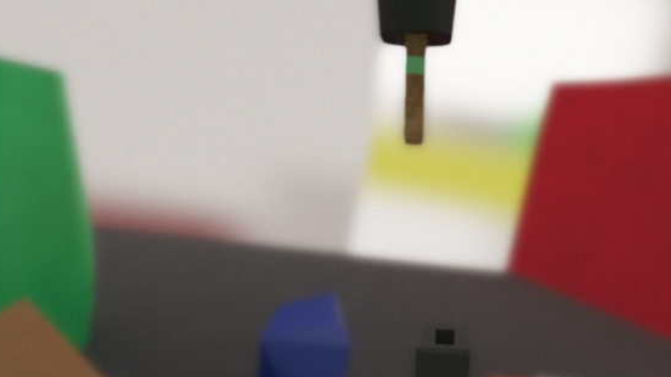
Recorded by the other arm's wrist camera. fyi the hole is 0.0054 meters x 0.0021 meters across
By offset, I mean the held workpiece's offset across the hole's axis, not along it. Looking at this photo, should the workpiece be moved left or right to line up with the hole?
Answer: It should be moved right.
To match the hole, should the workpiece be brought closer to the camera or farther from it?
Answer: Farther
